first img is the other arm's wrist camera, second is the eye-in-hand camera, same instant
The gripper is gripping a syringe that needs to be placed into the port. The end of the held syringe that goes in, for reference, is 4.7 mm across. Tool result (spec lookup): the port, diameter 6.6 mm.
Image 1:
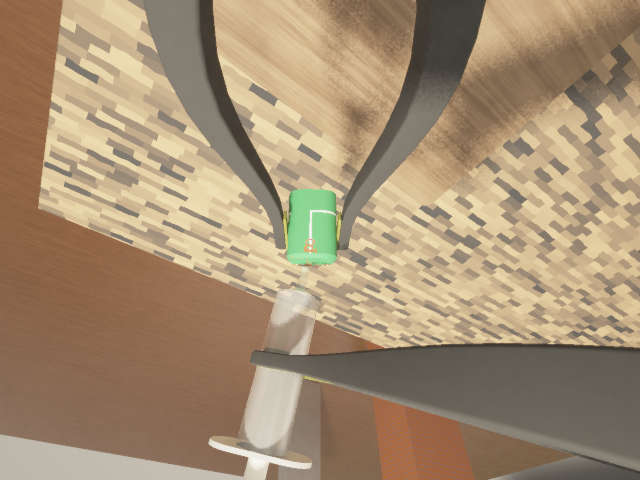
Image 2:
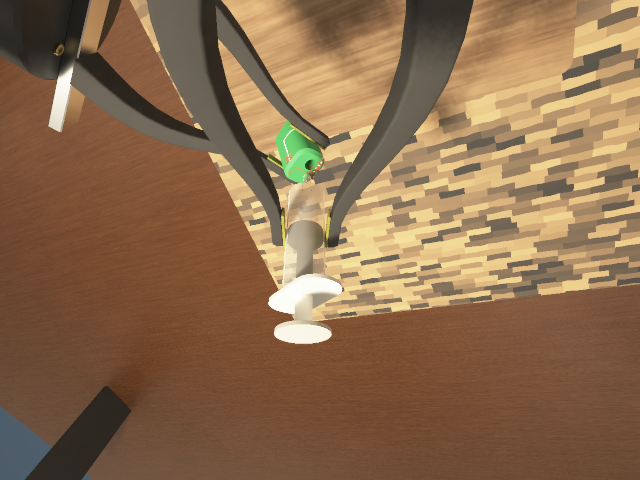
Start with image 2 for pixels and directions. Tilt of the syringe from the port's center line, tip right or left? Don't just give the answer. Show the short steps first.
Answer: Tip at (307, 176)
50 mm back along its center line: (304, 258)
If it were straight, that would be at (333, 251)
The difference has a component of 29.4 px left
At about 2.34 px/mm, that's 29.4 / 2.34 = 12.6 mm
Its back end leans asin(12.6 / 50) = 15° that way, so its tip points right
Answer: Right

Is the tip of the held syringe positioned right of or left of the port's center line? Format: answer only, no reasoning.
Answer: Left

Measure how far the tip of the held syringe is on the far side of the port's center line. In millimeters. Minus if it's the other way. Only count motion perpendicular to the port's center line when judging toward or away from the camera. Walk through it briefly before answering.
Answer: Image 2: tip at (307, 176), port at (311, 164)
Image 1: tip at (305, 268), port at (319, 263)
Let g be the gap along the axis, d the offset away from image 2's camera, and s the offset to the right in image 2
s ≈ -4.1 mm
In image 2 it looks 4.9 mm out along the axis: 0.64 g + 0.77 d + 0.01 s = 4.9
In image 1 it looks 2.4 mm out along the axis: 0.97 g + 0.18 d + 0.14 s = 2.4
Solving: g = 2.2 mm, d = 4.6 mm
Answer: 4.6
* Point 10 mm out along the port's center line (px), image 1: (319, 286)
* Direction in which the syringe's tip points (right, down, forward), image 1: [0.20, -0.88, 0.44]
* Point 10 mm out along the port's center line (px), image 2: (315, 177)
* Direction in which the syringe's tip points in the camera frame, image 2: [0.00, -0.81, 0.58]
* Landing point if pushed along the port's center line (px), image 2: (306, 174)
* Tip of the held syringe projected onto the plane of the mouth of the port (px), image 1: (305, 263)

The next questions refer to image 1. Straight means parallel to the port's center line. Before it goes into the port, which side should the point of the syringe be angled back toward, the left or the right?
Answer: It should be angled back toward the left.
